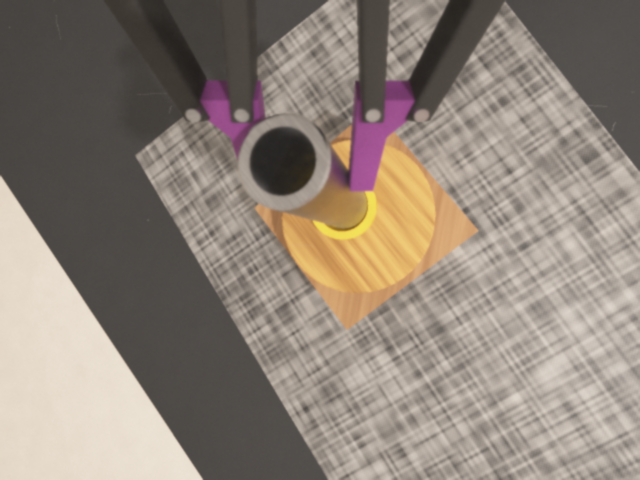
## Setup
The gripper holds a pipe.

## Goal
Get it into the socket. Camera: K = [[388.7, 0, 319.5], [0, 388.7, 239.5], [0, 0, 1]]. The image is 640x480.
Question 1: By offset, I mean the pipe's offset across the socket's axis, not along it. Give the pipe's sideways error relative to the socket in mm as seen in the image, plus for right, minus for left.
+1.9 mm
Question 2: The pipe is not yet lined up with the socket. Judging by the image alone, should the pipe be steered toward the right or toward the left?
Toward the left
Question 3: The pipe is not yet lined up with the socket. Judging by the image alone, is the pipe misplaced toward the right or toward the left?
Toward the right
